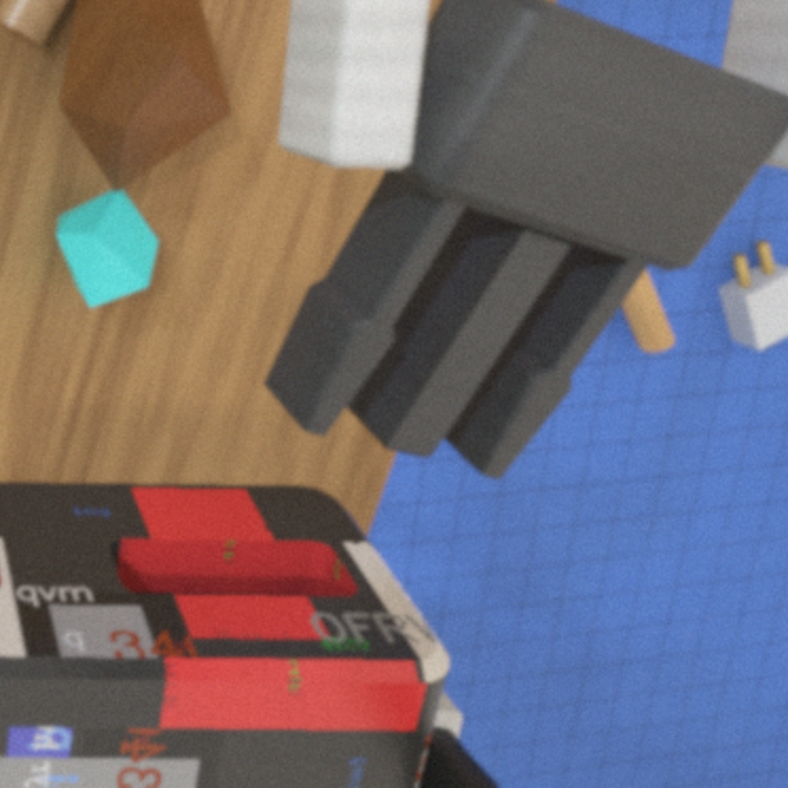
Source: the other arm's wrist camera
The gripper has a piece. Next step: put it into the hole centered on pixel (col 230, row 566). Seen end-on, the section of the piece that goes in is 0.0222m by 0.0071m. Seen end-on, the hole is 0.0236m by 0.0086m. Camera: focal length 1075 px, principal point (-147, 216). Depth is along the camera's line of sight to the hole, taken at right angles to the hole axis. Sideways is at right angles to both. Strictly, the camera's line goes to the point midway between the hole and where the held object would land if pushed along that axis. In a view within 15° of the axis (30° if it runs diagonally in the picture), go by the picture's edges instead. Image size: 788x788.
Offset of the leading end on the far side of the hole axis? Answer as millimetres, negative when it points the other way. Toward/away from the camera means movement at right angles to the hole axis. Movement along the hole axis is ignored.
-8.5
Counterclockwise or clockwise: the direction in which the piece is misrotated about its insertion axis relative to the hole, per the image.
counterclockwise
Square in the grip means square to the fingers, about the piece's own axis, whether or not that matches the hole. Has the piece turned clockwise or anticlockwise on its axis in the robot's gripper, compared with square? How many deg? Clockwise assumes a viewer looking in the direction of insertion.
8° anticlockwise
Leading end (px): (380, 430)
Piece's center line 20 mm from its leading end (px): (511, 224)
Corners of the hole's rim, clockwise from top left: (106, 538), (328, 541), (363, 596), (125, 594)
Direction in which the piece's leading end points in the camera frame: [-0.33, 0.87, 0.35]
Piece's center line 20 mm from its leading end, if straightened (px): (428, 208)
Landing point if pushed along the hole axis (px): (332, 654)
